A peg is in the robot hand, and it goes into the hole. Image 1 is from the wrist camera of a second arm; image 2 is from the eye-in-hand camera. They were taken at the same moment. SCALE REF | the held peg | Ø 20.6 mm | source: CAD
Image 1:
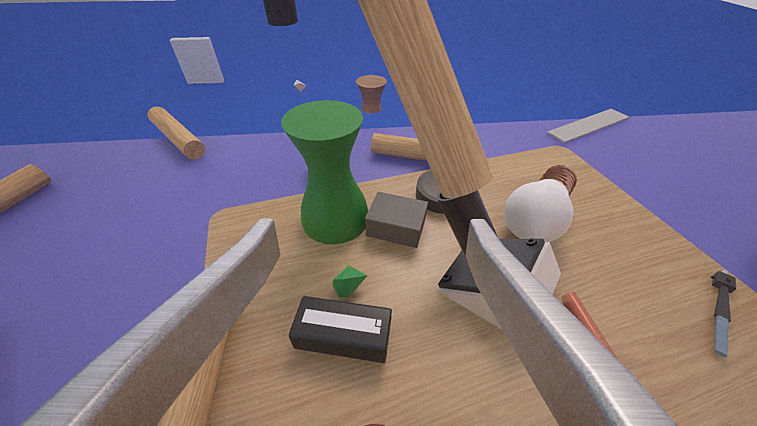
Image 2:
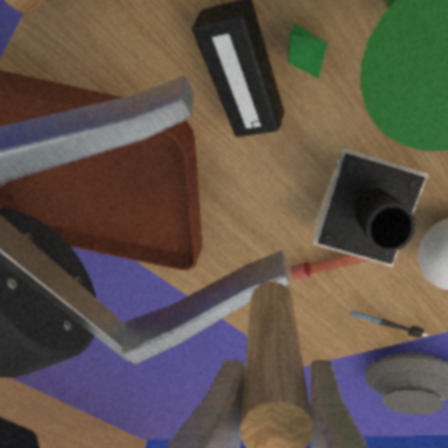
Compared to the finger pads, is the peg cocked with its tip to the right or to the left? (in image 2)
left

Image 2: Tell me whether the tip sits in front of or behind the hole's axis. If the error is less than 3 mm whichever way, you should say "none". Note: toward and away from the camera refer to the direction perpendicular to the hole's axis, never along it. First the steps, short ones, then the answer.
Image 2: tip at [271, 301], hole at [391, 228]
Image 1: tip at [466, 185], hole at [455, 189]
Let g be the gap along the axis, d the offset away from image 2's camera, and s the offset to the right in image 2
s ≈ -65.4 mm
In image 2 it looks -13.1 mm out along the axis: 0.28 g + 0.84 d + 0.46 s = -13.1
In image 1 it looks -0.2 mm out along the axis: 0.93 g - 0.04 d + 0.37 s = -0.2
Solving: g = 26.3 mm, d = 11.5 mm
=> behind

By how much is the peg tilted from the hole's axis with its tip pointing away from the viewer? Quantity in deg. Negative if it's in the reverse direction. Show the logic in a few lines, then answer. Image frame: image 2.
If it were straight, the peg would be seen about 21° from end-on
It's seen about 21° from end-on
Its tail end leans 21 - 21 = 0°
=> 0

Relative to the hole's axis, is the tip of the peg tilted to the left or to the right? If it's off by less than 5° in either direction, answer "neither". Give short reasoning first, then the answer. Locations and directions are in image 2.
Tip at [271, 301]
50 mm back along its center line: [273, 348]
If it were straight, that would be at [265, 348]
The difference has a component of 7.5 px to the right
At about 2.56 px/mm, that's 7.5 / 2.56 = 2.9 mm
Its tail end leans asin(2.9 / 50) = 3° that way, so its tip points to the left
=> neither

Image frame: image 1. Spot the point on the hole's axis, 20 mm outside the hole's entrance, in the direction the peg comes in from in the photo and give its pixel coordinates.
[442, 161]

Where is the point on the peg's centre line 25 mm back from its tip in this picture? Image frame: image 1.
[442, 126]

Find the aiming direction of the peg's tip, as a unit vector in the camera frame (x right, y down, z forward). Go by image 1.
[0.44, 0.86, 0.28]

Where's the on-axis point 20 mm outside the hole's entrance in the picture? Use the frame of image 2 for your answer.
[399, 237]

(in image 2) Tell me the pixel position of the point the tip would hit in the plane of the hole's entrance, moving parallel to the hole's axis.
[274, 284]

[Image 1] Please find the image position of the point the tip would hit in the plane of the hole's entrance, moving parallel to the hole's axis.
[489, 237]

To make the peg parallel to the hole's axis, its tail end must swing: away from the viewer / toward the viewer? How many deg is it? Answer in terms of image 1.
3° toward

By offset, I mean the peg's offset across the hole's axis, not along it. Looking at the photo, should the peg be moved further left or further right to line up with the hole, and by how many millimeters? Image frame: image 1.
Further left, 5.8 mm
